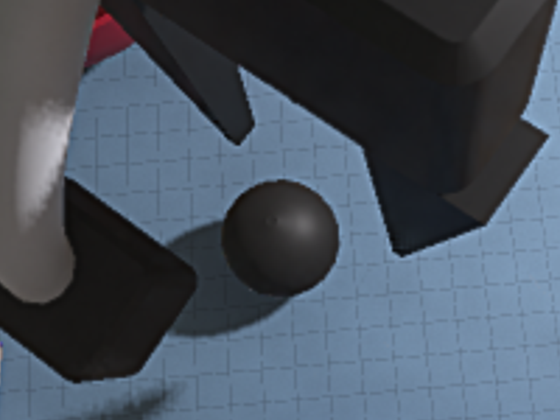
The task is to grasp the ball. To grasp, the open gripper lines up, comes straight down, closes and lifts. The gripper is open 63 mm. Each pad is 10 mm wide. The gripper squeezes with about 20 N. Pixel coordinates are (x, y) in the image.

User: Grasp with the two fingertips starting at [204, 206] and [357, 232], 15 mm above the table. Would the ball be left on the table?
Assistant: No
